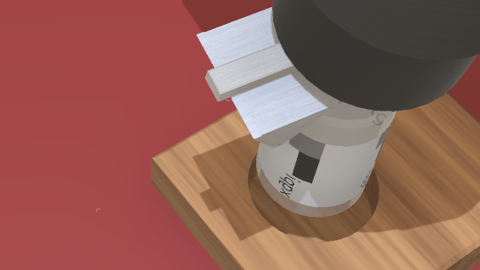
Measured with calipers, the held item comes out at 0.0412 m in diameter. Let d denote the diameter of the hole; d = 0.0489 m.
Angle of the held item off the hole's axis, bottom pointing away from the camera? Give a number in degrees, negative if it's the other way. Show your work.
Bottom at [310, 169]
30 mm back along its center line: [324, 127]
If it were straight, that would be at [320, 122]
The difference has a component of 3.4 px towards the camera
At about 2.29 px/mm, that's 3.4 / 2.29 = 1.5 mm
Its top leans asin(1.5 / 30) = 3° that way, so its bottom points away from the camera
Answer: 3

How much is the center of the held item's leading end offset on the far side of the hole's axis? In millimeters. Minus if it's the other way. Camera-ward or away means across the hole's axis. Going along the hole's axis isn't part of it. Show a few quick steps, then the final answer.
Bottom at [310, 169], hole at [313, 184]
Gap along the axis ≈ 5.2 mm
Pushed straight in, it lands at [308, 177]
Its miss has a component of 5.5 px away from the camera
Scale that way ≈ 2.24 px/mm
Offset = 5.5 / 2.24 = 2.5 mm
Answer: 2.5

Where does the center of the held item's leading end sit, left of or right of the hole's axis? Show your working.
Bottom at [310, 169], hole at [313, 184]
Gap along the axis ≈ 5.2 mm
Pushed straight in, it lands at [308, 177]
Its miss has a component of 5.7 px left
Scale that way ≈ 2.71 px/mm
Offset = 5.7 / 2.71 = 2.1 mm
Answer: Left

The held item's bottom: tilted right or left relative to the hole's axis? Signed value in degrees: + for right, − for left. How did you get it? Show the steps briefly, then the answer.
Bottom at [310, 169]
30 mm back along its center line: [324, 127]
If it were straight, that would be at [320, 122]
The difference has a component of 4.9 px right
At about 2.88 px/mm, that's 4.9 / 2.88 = 1.7 mm
Its top leans asin(1.7 / 30) = 3° that way, so its bottom points left
Answer: -3

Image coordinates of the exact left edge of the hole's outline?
[249, 168]

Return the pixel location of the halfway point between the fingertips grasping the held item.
[325, 106]

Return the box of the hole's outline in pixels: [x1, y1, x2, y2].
[248, 130, 378, 241]

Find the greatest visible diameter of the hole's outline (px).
133

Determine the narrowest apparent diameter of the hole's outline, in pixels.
109

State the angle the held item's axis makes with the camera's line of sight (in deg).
31

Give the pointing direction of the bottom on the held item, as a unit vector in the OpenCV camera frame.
[-0.05, 0.60, 0.80]

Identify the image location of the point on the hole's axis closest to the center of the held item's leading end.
[314, 176]

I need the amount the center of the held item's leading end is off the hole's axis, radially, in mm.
3.2
